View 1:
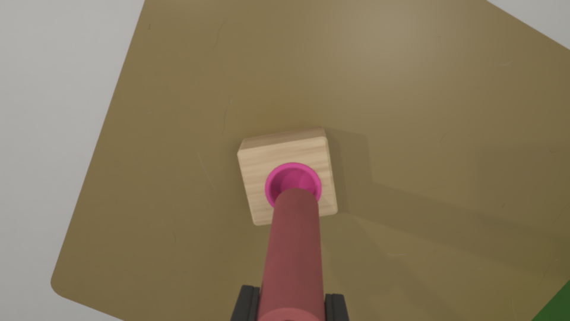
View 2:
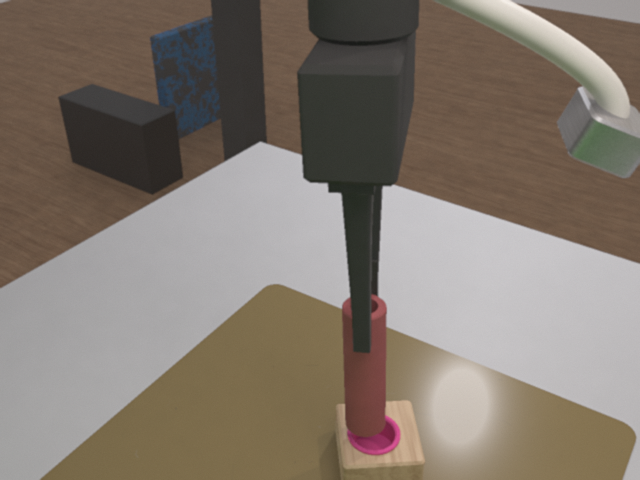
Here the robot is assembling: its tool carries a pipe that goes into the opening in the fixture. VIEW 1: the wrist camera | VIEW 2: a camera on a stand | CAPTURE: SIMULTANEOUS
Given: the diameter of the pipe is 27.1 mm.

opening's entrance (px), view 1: (293, 190)
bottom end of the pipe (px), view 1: (296, 207)
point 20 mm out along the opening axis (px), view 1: (293, 204)
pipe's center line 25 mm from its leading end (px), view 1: (295, 230)
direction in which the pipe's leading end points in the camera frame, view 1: [0.05, -0.38, 0.92]
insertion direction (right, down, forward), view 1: [0.02, -0.34, 0.94]
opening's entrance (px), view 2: (373, 432)
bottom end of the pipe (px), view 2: (365, 421)
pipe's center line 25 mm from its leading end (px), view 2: (365, 394)
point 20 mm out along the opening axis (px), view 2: (375, 411)
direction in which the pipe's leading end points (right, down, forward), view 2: [0.04, 0.85, 0.52]
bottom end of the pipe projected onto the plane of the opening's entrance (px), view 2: (364, 433)
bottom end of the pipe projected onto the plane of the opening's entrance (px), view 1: (296, 198)

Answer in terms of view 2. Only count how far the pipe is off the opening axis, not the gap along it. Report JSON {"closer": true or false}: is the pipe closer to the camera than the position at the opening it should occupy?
{"closer": true}

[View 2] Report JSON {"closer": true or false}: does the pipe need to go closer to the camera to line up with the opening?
{"closer": false}

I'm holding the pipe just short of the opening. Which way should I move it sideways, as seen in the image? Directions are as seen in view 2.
Right.

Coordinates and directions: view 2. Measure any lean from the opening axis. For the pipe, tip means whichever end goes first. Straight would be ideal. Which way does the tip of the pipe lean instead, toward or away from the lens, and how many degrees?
Toward the lens, 2°

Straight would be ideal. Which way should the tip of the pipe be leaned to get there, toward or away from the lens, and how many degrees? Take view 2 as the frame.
Away from the lens, 2°

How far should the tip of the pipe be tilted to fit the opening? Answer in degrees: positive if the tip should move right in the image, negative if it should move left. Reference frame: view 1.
-2°

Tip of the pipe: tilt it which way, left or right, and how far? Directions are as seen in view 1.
2° to the left
